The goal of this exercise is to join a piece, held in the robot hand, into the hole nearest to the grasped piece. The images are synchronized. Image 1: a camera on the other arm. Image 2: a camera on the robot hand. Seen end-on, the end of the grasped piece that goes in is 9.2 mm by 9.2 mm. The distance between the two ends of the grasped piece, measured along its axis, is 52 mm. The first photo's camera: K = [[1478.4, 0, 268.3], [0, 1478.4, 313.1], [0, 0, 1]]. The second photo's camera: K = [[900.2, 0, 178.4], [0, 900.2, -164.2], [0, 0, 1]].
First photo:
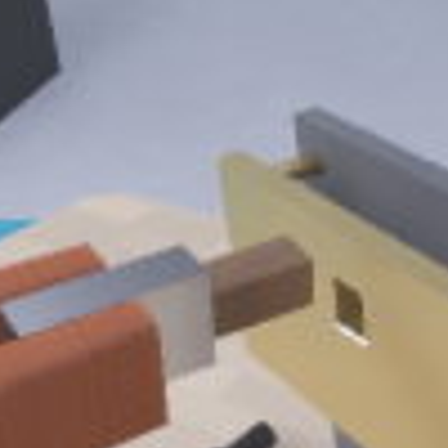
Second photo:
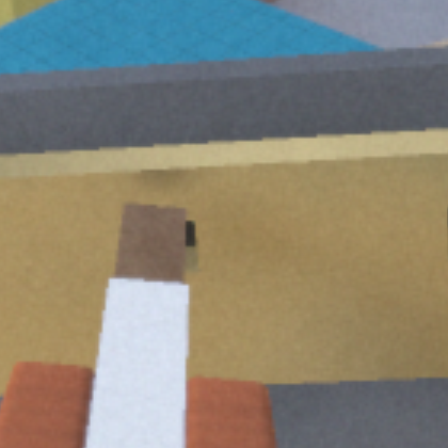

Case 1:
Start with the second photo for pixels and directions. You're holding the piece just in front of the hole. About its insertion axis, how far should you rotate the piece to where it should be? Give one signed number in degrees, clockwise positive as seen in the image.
-10°
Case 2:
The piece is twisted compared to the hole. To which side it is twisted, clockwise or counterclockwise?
Clockwise
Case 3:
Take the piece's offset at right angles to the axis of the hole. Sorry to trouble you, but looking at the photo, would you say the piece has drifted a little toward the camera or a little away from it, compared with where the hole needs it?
toward
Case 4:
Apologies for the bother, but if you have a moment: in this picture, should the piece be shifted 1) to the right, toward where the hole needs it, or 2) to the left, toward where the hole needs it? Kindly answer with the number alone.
1
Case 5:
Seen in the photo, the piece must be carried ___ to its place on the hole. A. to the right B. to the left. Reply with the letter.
A
